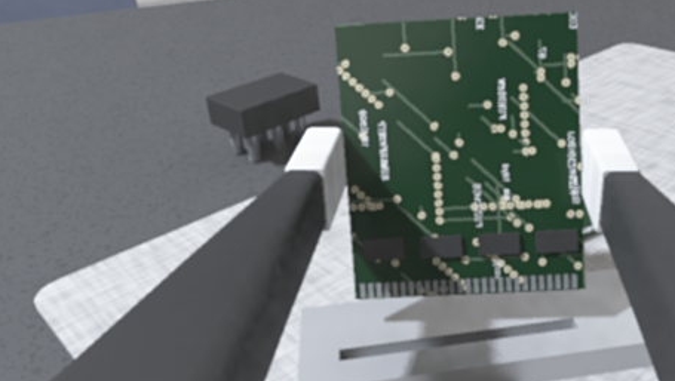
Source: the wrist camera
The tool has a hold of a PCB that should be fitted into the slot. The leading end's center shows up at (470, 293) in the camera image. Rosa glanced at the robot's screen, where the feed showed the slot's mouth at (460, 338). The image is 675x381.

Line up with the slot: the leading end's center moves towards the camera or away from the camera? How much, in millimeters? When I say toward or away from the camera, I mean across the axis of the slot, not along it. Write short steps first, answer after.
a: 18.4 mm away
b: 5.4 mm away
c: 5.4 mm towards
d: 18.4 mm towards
Leading end at (470, 293), slot at (460, 338)
Gap along the axis ≈ 9.5 mm
Pushed straight in, it lands at (470, 323)
Its miss has a component of 14.6 px away from the camera
Scale that way ≈ 2.7 px/mm
Offset = 14.6 / 2.7 = 5.4 mm
=> c

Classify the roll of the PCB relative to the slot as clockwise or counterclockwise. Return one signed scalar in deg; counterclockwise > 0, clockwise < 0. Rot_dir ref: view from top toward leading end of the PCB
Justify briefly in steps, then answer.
Across its leading end, its midline runs from (359, 298) to (581, 288)
Matched to the slot, that would run from (357, 305) to (577, 282)
So it's rolled about 10° clockwise
=> -10

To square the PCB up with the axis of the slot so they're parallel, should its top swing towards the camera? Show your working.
If it were straight, the PCB would be seen about 52° from end-on
It's seen about 72° from end-on
Its top leans 72 - 52 = 20° away from the camera, so its leading end points towards the camera
=> Yes

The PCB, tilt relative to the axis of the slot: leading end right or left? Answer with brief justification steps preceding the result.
Leading end at (470, 293)
50 mm back along its center line: (458, 90)
If it were straight, that would be at (465, 105)
The difference has a component of 6.2 px left
At about 4.43 px/mm, that's 6.2 / 4.43 = 1.4 mm
Its top leans asin(1.4 / 50) = 2° that way, so its leading end points right
=> Right
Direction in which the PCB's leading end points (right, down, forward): [0.05, 0.99, 0.13]
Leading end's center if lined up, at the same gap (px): (459, 308)
